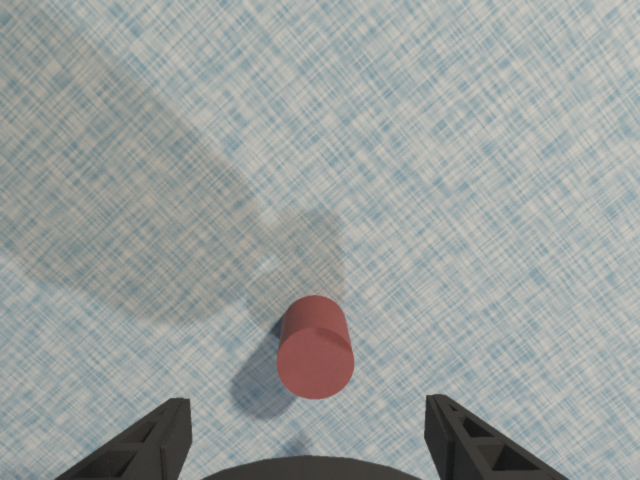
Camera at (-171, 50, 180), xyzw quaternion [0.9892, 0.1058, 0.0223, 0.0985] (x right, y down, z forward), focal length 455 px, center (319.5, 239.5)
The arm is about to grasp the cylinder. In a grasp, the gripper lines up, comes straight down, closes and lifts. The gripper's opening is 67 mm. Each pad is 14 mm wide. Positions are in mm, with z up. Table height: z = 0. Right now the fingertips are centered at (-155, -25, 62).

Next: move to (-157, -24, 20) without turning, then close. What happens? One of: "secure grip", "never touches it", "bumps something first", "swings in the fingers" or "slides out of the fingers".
secure grip

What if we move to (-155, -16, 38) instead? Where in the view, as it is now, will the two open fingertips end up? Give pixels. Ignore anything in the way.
(215, 355) and (413, 352)

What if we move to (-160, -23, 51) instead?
(185, 390) and (401, 387)

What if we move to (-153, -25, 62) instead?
(198, 420) and (430, 417)

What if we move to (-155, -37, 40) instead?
(202, 413) and (399, 410)
